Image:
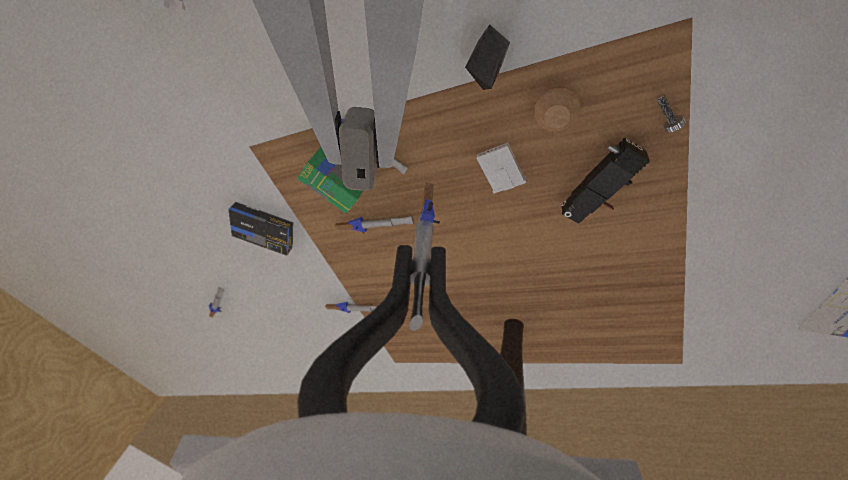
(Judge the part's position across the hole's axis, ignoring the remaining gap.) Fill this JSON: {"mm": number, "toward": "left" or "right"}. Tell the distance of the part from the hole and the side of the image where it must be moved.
{"mm": 28.4, "toward": "left"}
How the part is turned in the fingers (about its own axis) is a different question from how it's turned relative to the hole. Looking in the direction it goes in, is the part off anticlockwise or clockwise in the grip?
clockwise
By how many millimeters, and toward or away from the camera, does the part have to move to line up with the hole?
7.7 mm away from the camera.
